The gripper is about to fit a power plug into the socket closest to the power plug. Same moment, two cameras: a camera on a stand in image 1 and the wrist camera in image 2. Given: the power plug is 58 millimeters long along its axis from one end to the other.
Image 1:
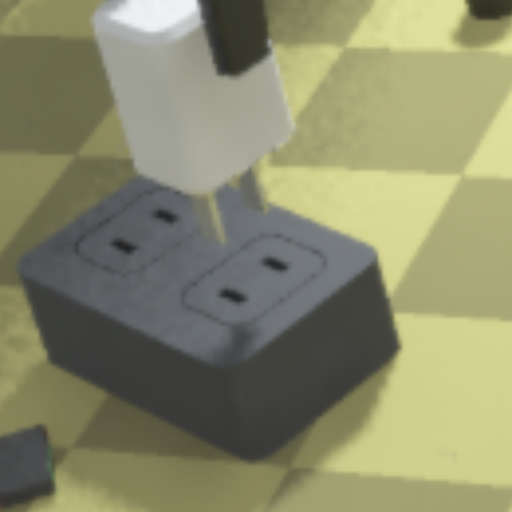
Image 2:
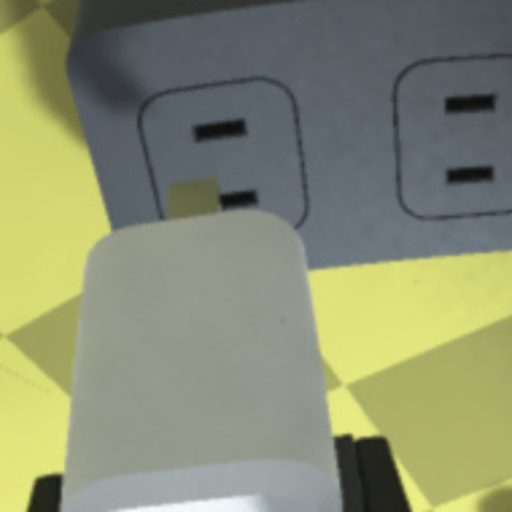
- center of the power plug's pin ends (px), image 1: (236, 224)
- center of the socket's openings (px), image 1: (253, 279)
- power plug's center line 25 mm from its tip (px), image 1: (208, 126)
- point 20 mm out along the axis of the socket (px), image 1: (232, 204)
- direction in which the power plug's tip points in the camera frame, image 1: [0.15, 0.83, 0.53]
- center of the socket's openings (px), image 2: (226, 166)
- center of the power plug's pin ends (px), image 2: (202, 221)
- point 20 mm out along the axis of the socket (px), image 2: (231, 243)
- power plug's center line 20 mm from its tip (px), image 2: (205, 318)
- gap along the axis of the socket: 18 mm
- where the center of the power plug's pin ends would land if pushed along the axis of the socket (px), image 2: (199, 154)
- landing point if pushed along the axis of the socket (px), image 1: (255, 291)
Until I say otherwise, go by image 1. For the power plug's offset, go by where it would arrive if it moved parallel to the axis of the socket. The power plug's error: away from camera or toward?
Toward the camera.
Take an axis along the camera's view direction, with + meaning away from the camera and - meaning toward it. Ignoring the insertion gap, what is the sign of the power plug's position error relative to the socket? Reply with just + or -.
-
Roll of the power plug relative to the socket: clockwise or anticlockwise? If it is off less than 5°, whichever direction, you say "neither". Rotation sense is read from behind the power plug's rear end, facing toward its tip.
neither
